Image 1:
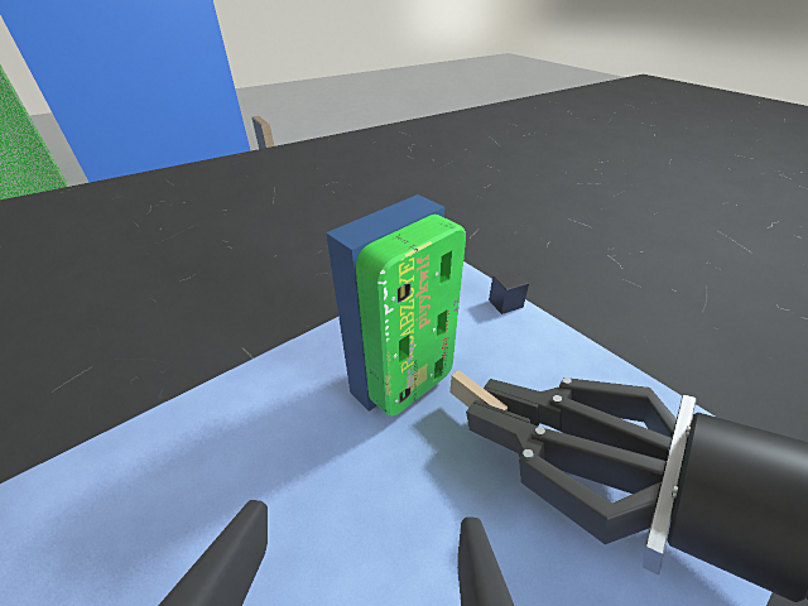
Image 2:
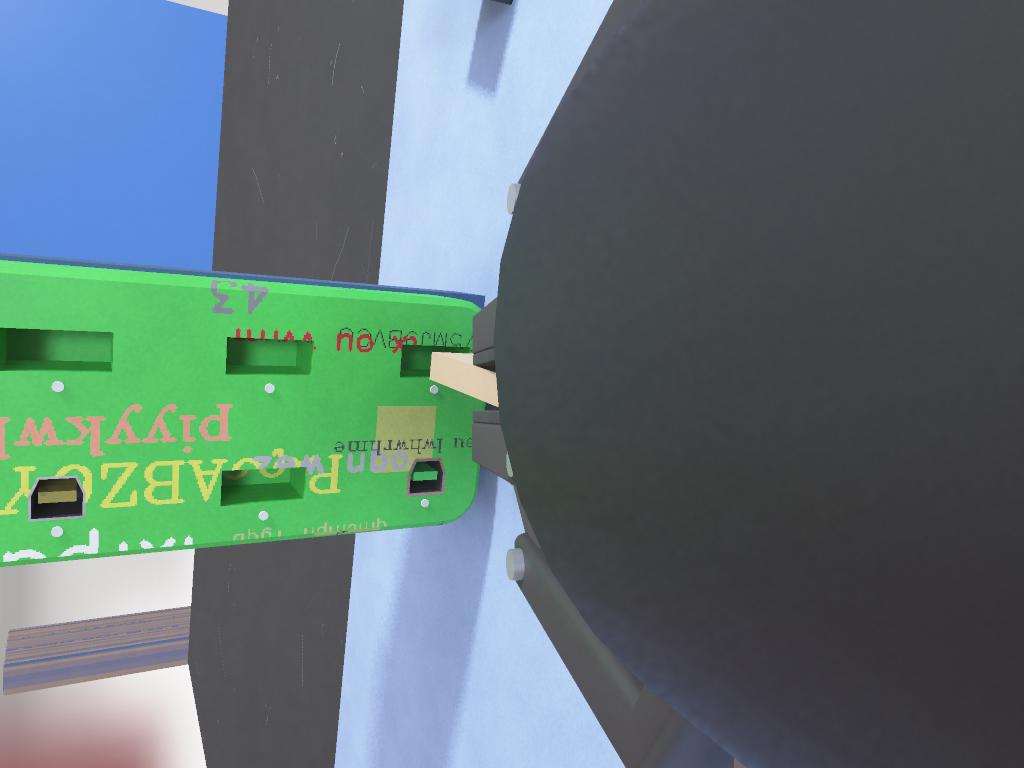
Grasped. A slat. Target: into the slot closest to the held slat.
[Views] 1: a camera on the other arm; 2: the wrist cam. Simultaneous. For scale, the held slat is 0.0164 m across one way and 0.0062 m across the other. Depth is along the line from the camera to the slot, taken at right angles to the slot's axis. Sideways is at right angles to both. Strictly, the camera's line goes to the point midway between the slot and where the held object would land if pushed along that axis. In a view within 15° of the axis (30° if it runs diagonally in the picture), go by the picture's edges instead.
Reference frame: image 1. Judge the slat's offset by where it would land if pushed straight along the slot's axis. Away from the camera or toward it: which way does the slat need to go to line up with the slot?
toward
